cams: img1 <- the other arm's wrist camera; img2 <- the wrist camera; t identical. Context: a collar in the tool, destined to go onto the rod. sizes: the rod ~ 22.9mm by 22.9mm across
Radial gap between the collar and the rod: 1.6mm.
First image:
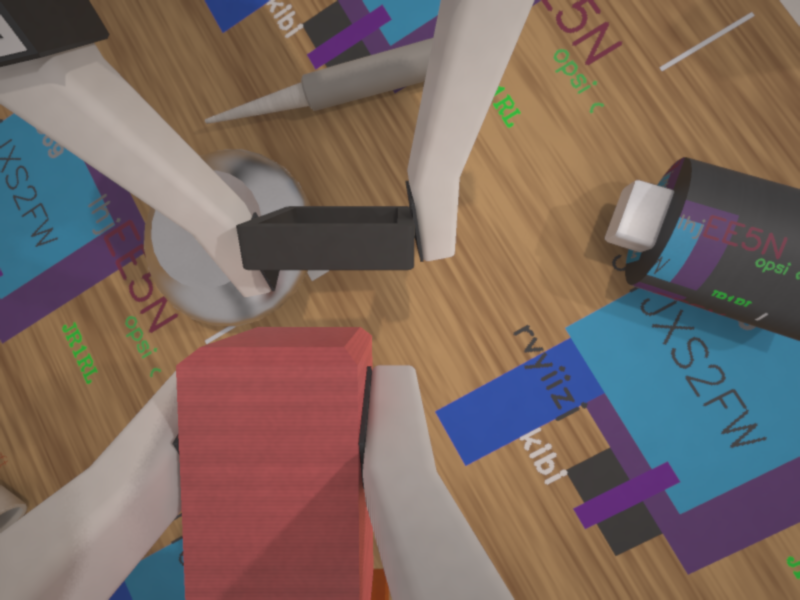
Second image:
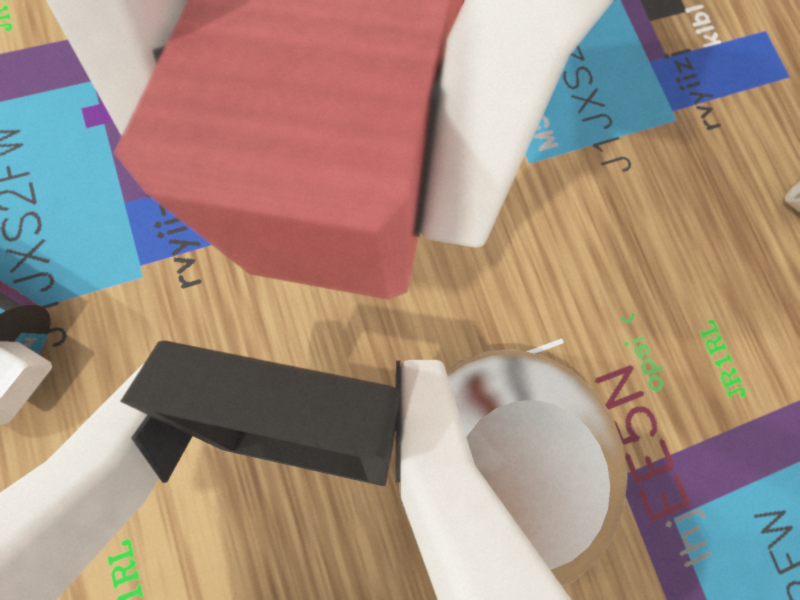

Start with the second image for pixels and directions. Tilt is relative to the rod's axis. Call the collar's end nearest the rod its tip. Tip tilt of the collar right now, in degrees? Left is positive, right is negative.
-5.7°
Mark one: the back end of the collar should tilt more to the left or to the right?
right
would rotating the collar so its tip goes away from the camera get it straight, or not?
no
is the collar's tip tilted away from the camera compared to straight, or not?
yes
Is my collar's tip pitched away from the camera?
Yes.
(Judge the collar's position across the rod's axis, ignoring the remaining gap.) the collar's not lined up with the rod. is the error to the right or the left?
to the right
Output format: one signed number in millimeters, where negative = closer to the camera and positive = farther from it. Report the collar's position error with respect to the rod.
25.3
